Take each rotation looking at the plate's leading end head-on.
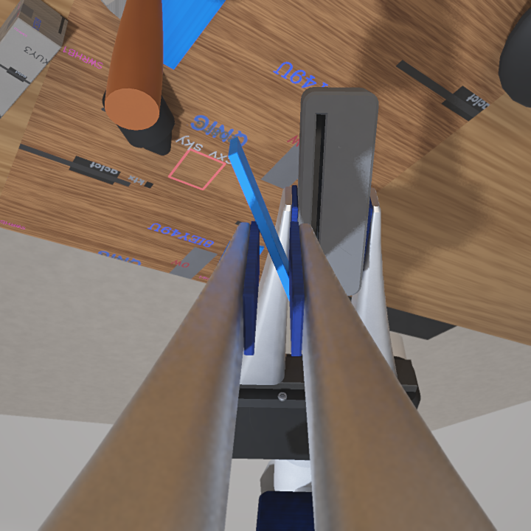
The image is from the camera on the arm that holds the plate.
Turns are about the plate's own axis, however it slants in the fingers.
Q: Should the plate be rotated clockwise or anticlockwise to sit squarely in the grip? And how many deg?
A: 22 degrees anticlockwise
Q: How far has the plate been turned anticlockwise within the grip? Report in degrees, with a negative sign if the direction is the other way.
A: -22
